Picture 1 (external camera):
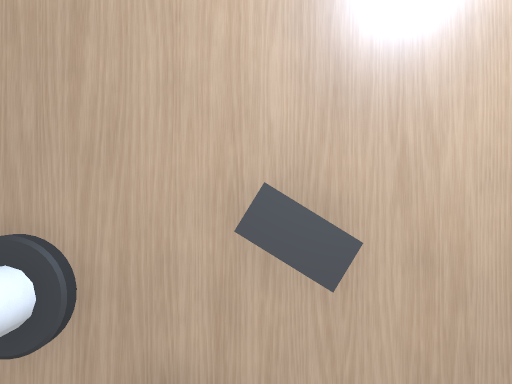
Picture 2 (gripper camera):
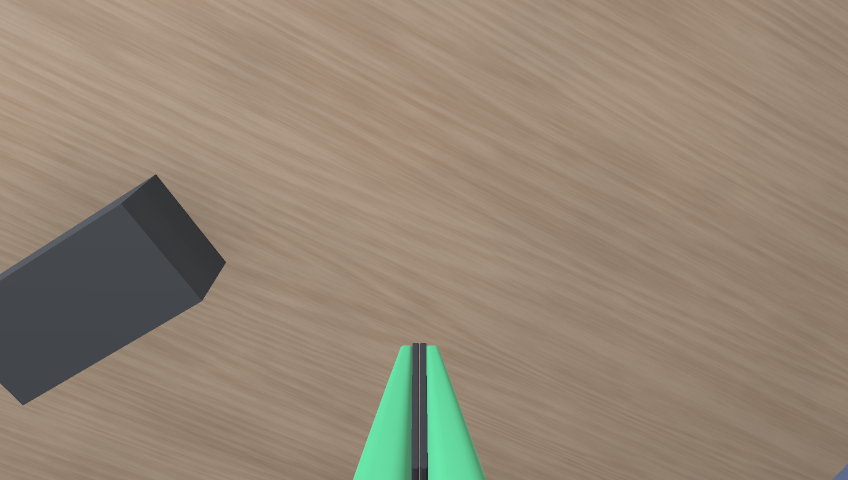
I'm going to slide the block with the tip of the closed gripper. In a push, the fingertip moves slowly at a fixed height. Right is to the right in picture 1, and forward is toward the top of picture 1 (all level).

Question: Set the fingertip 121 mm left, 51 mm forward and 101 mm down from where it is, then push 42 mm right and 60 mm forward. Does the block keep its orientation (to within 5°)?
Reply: No.
